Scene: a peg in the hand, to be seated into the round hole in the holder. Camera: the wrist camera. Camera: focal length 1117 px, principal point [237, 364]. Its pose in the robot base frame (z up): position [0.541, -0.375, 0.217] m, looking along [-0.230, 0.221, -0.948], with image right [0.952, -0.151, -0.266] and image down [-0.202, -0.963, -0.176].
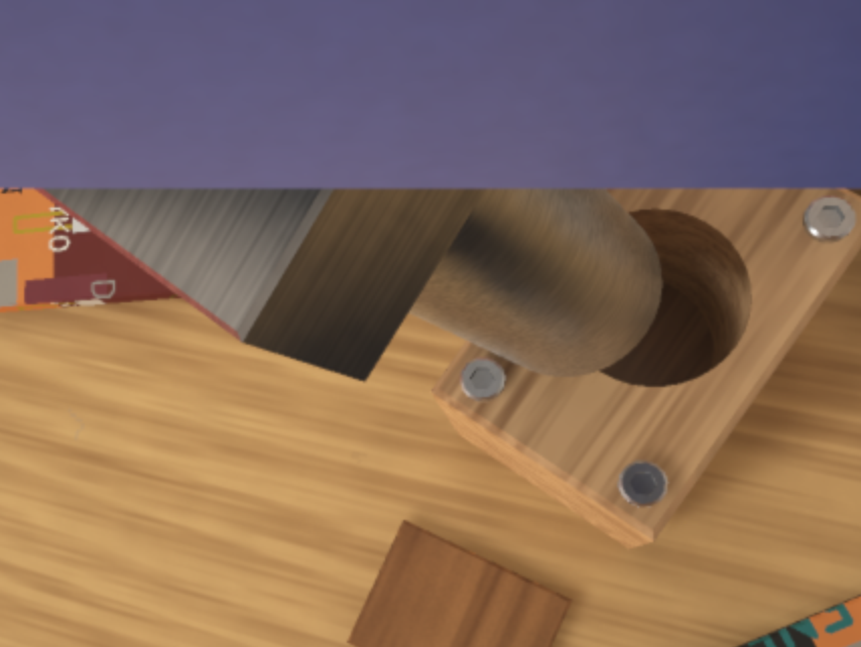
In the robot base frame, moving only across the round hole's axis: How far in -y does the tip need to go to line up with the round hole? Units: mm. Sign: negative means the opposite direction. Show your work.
Move right ≈ 11.5 mm, along [0.99, -0.16, 0.00]
Move down in the image ≈ -0.2 mm, along [-0.16, -0.99, 0.00]
y: 11.5 × -0.16 + -0.2 × -0.99 = -1.6 mm
Answer: 1.6
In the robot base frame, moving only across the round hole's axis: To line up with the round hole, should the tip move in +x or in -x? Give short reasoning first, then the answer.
Move right ≈ 11.5 mm, along [0.99, -0.16, 0.00]
Move down in the image ≈ -0.2 mm, along [-0.16, -0.99, 0.00]
x: 11.5 × 0.99 + -0.2 × -0.16 = 11.4 mm
Answer: +x
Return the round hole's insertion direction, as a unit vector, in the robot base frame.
[0.00, 0.00, -1.00]
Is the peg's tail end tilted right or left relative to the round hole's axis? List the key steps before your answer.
Tip at [568, 288]
30 mm back along its center line: [490, 232]
If it were straight, that would be at [572, 222]
The difference has a component of 82.3 px left
At about 9.27 px/mm, that's 82.3 / 9.27 = 8.9 mm
Its tail end leans asin(8.9 / 30) = 17° that way, so its tip points right
Answer: Left
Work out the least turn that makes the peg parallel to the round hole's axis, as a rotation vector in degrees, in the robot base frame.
[3, 17, 0]
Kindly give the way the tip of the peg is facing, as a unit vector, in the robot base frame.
[0.29, -0.05, -0.96]
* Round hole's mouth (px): [652, 296]
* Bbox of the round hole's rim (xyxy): [557, 209, 751, 386]
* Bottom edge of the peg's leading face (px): [573, 376]
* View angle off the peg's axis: 21°
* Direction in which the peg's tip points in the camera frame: [0.54, 0.16, 0.83]
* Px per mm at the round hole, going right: 7.6
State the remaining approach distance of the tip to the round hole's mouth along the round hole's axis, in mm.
Unclear from nearly end-on: probably 0 to 17 mm. A look from the side would help.
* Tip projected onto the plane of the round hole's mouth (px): [567, 303]
